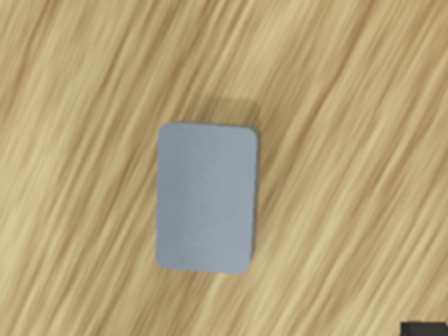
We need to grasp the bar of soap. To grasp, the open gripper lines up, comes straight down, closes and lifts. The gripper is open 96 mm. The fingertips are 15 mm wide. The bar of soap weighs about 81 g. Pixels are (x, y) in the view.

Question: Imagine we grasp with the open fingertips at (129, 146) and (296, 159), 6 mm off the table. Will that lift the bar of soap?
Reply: Yes.
